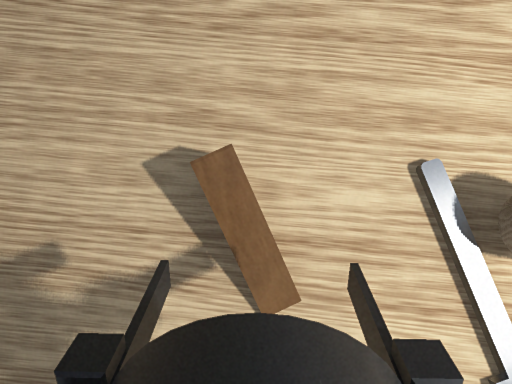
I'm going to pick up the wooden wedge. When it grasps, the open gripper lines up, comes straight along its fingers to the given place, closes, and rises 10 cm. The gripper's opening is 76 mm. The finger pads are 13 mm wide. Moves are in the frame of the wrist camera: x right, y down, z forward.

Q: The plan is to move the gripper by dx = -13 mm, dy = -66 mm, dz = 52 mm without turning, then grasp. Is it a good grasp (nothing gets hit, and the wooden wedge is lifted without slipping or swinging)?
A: No.

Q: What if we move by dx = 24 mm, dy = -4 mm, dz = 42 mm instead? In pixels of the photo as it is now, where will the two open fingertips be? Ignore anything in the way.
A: (233, 247) and (373, 249)

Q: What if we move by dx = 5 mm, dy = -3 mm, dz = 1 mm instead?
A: (182, 264) and (359, 267)

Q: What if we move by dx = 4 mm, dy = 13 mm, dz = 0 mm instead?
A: (179, 302) and (357, 306)

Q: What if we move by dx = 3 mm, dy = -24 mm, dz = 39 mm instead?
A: (193, 211) and (335, 213)
